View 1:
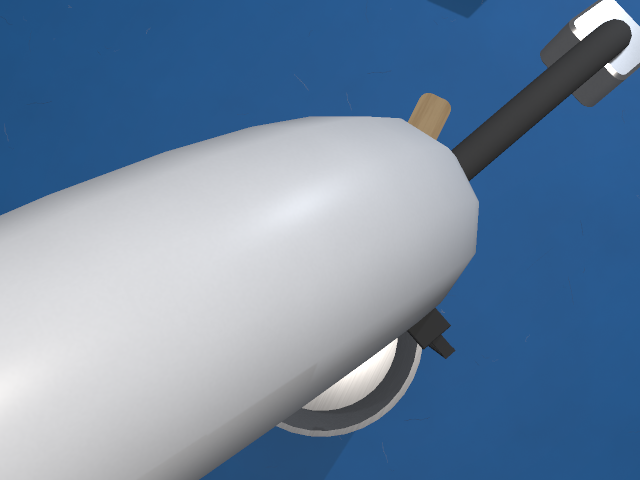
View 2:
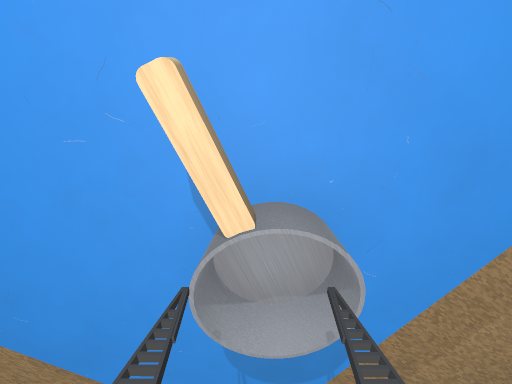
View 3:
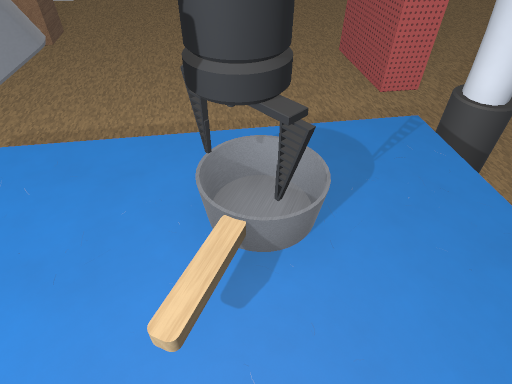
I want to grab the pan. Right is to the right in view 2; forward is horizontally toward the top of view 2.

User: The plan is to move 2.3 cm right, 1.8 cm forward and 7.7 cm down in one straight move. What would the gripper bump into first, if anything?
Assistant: The pan
